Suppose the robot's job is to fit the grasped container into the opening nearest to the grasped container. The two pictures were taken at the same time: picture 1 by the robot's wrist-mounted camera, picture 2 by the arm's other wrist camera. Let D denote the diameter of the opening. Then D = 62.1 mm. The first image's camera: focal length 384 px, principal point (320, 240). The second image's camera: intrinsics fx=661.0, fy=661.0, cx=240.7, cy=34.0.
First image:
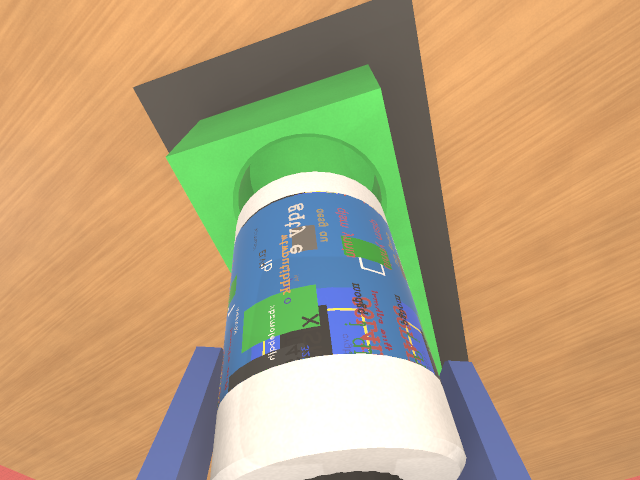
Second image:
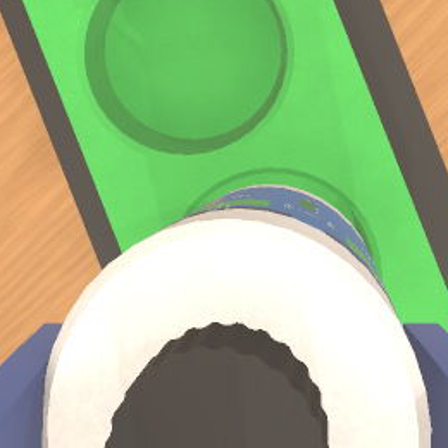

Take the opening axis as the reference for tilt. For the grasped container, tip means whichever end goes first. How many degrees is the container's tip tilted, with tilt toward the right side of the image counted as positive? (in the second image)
5°
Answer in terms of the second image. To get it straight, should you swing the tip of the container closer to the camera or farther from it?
closer
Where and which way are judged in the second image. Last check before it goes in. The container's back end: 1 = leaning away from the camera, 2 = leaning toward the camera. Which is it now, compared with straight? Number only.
2
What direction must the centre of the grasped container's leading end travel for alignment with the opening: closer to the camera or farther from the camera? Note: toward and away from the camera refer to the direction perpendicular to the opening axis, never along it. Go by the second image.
farther
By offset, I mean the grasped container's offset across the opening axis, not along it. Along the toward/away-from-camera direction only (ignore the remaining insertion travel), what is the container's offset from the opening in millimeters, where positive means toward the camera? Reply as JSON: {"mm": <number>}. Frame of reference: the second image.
{"mm": 1.7}
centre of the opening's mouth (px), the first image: (309, 209)
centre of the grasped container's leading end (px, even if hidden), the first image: (311, 231)
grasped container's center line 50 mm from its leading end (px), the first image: (323, 340)
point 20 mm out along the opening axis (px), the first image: (307, 234)
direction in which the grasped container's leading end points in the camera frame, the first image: [-0.09, -0.68, 0.73]
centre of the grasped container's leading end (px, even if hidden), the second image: (271, 291)
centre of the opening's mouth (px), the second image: (273, 276)
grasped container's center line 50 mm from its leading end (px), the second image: (253, 345)
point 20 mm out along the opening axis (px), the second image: (276, 303)
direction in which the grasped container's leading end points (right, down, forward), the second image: [0.12, 0.16, 0.98]
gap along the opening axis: 15.4 mm
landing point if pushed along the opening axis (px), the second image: (268, 271)
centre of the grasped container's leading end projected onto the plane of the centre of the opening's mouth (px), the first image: (312, 212)
